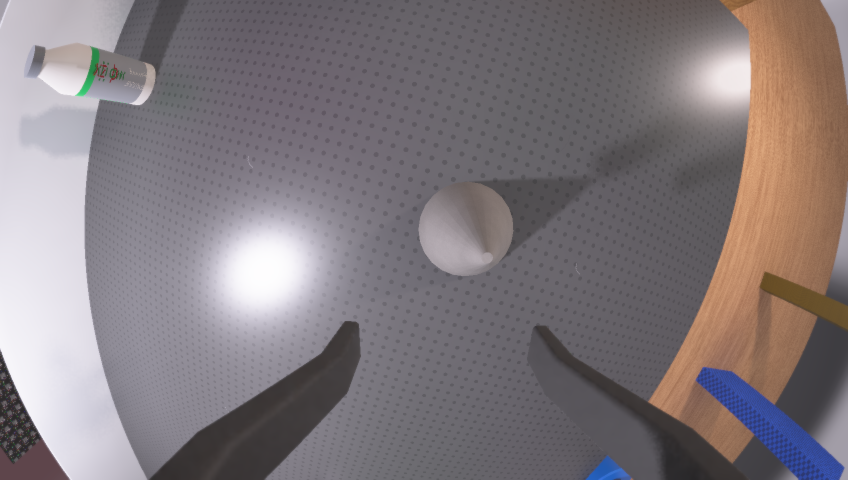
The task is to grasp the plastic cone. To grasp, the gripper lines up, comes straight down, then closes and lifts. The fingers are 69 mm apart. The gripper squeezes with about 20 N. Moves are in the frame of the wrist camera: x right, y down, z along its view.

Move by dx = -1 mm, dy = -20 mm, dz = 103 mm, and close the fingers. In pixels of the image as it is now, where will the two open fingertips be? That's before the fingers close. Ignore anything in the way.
(386, 268) and (482, 272)

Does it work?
No.
